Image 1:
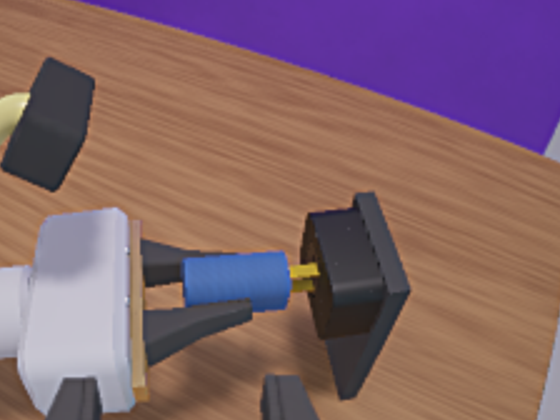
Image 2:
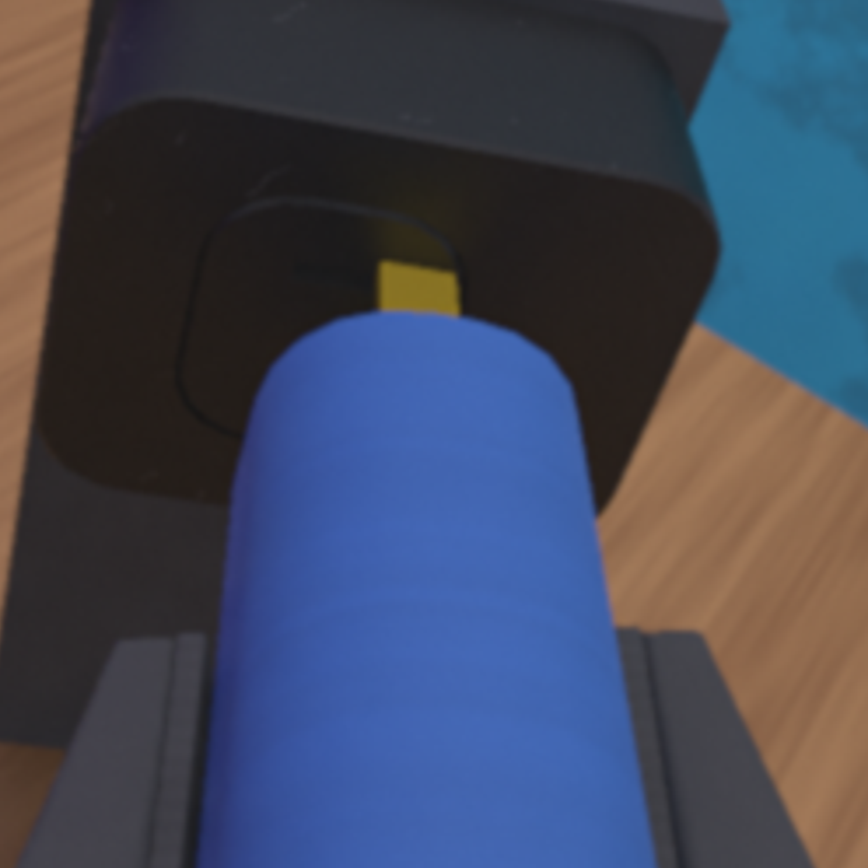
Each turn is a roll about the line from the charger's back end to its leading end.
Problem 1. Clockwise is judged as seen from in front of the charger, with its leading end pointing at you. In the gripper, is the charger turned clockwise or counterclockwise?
Counterclockwise
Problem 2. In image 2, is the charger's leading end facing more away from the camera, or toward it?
Away
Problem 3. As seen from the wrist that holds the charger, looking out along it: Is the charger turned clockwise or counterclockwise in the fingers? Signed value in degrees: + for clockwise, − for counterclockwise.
14
